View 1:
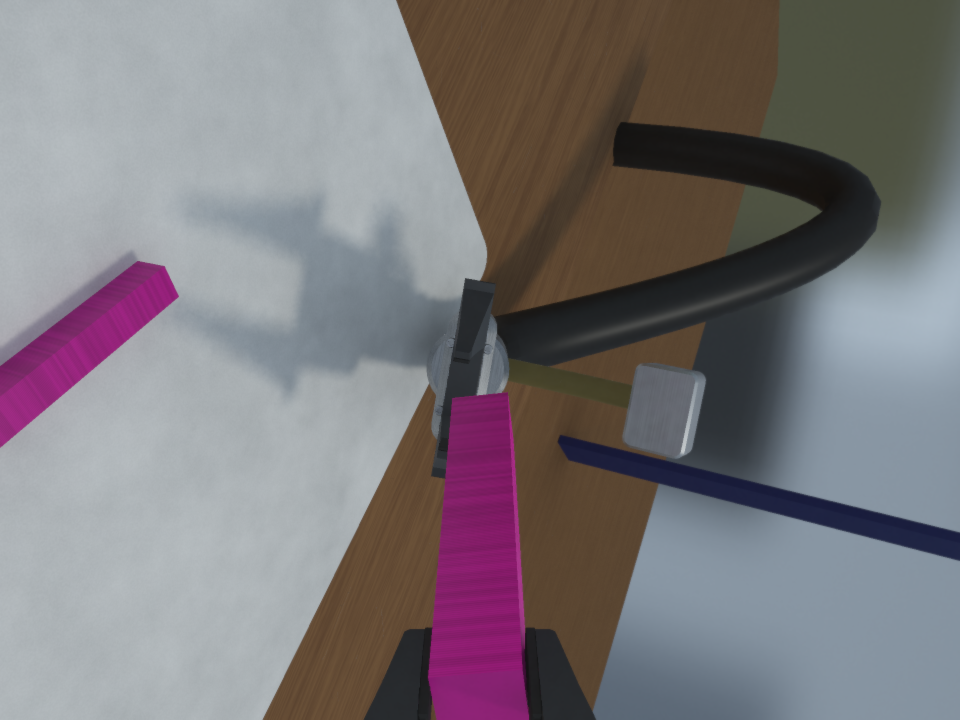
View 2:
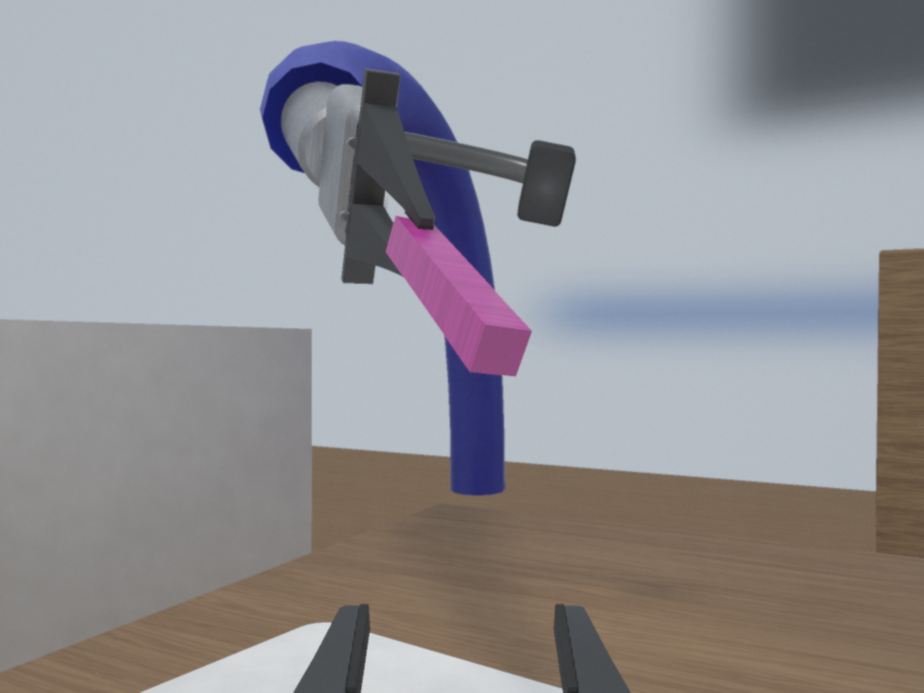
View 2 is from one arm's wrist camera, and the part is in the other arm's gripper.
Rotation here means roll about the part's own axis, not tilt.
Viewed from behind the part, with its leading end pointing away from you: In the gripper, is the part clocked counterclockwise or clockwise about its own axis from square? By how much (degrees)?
7.0° counterclockwise

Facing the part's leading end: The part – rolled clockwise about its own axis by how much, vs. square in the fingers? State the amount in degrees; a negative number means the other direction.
7.0

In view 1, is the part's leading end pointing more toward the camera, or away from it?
away

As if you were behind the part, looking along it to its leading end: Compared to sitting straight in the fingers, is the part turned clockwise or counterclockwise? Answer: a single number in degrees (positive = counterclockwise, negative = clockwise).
7.0

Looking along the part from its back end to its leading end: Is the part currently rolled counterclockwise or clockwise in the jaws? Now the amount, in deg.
7.0° counterclockwise
